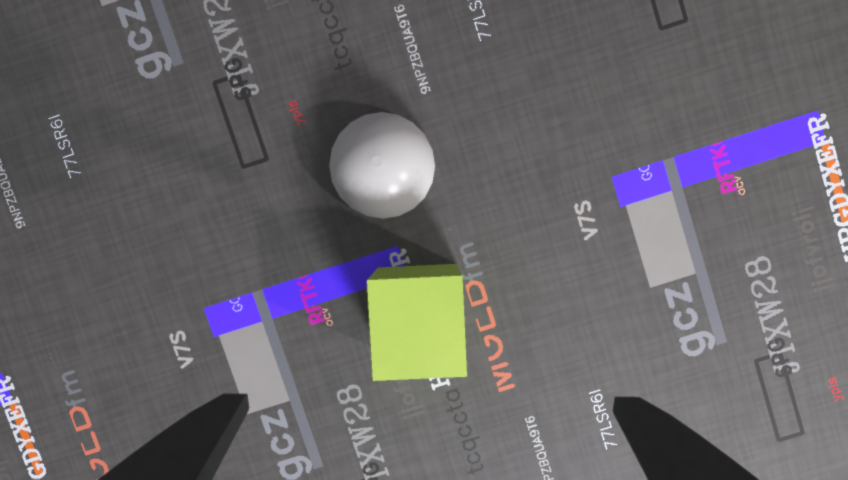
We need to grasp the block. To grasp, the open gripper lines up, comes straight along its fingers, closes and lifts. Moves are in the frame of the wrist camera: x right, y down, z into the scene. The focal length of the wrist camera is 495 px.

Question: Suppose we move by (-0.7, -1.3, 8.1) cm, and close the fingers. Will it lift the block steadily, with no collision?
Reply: Yes.

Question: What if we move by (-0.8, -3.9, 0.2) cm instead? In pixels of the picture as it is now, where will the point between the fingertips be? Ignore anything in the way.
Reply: (398, 245)

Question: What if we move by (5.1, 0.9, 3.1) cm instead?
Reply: (592, 398)
